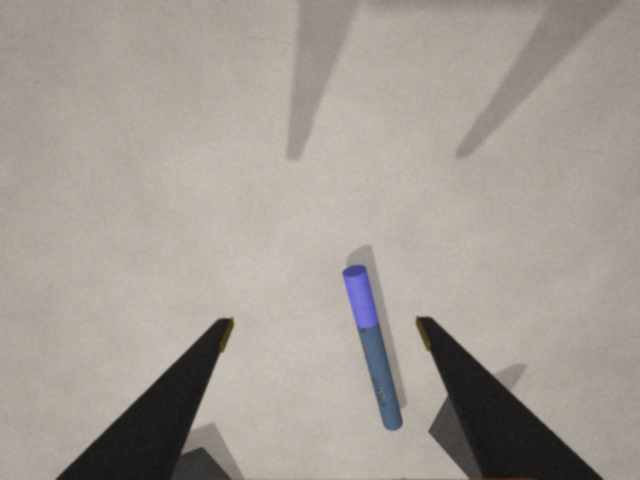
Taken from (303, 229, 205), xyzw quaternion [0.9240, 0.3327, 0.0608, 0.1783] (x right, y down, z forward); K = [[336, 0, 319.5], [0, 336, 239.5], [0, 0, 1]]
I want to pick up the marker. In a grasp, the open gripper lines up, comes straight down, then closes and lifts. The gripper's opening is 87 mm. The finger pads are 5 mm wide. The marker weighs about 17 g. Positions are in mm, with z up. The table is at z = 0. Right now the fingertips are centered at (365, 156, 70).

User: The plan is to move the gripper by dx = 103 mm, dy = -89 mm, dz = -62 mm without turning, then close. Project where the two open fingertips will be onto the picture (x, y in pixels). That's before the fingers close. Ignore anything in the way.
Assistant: (297, 415) and (406, 415)

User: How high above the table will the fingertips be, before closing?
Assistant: 8 mm

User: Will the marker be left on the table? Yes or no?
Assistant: No

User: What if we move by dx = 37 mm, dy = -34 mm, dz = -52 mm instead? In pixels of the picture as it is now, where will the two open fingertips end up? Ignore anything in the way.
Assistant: (270, 337) and (398, 336)

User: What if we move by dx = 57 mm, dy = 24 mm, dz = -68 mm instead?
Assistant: (346, 284) and (473, 282)

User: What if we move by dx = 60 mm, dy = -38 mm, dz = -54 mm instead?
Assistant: (293, 355) and (417, 355)

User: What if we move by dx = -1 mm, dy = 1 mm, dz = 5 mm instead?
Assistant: (230, 326) and (418, 324)
